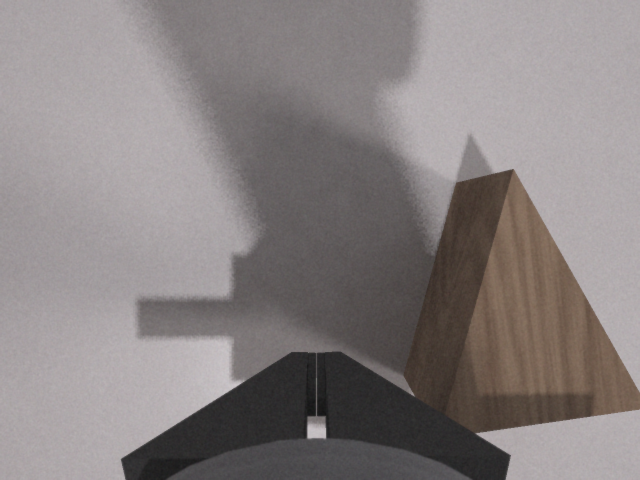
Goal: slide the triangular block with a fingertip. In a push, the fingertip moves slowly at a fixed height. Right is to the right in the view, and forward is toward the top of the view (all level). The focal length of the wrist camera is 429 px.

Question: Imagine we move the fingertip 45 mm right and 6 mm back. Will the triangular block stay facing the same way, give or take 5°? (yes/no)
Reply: no
